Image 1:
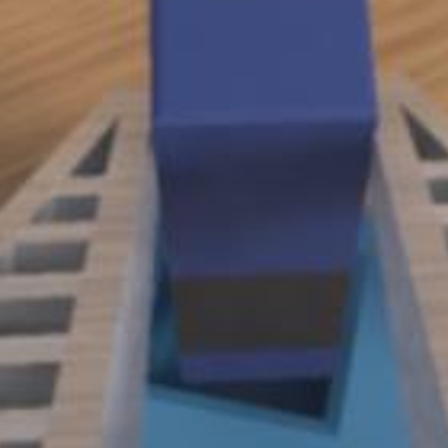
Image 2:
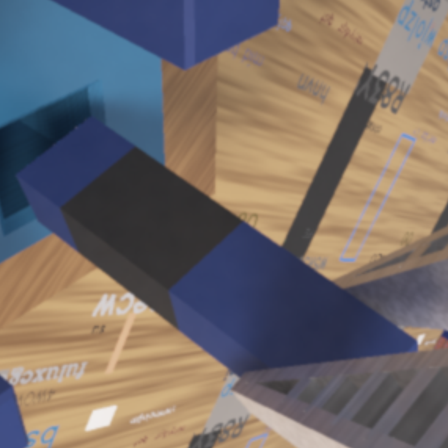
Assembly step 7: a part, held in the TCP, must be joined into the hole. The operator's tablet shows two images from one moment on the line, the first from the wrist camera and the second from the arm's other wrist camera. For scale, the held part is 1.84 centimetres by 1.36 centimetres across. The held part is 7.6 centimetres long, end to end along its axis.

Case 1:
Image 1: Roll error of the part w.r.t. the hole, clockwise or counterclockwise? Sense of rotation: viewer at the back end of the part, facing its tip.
counterclockwise
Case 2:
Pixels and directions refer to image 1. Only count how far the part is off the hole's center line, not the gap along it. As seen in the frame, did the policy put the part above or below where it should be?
Below
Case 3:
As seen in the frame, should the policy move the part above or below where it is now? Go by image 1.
Above
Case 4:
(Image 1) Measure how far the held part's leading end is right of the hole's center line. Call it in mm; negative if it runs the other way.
1
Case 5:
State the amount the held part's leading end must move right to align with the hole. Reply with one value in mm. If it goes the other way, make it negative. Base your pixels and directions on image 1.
-1
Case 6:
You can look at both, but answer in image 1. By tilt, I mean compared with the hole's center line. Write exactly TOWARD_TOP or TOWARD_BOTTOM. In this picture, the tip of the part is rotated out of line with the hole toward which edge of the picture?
TOWARD_BOTTOM
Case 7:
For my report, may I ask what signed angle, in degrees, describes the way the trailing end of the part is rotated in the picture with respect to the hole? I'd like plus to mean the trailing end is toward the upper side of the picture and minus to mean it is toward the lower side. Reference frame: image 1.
+5°
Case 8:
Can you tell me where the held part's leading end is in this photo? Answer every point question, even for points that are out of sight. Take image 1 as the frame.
[256, 326]
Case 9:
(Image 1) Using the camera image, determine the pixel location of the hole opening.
[245, 322]
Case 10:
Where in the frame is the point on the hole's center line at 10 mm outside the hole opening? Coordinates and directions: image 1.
[244, 303]
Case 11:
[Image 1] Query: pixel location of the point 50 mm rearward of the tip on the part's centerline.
[259, 166]
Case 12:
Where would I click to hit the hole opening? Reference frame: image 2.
[52, 158]
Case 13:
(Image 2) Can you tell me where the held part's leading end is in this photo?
[61, 167]
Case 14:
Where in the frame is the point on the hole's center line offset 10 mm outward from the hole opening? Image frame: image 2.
[86, 180]
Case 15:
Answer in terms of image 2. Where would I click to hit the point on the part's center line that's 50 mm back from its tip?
[259, 312]
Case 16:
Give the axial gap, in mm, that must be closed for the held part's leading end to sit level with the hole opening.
5 mm
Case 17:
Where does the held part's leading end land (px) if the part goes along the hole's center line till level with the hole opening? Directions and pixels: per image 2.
[44, 156]
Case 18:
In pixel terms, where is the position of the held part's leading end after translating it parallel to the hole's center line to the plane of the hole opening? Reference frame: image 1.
[257, 335]
